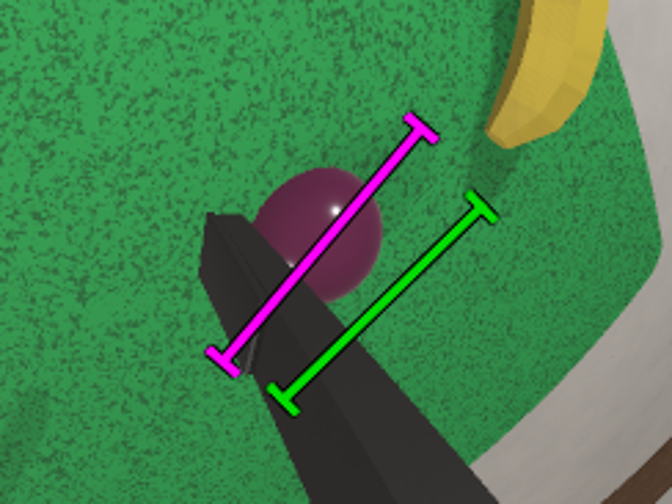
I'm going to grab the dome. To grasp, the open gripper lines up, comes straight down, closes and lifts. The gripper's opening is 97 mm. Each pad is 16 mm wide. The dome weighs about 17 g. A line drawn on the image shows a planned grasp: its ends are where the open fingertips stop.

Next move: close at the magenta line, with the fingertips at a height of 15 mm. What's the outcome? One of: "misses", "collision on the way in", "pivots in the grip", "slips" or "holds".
slips
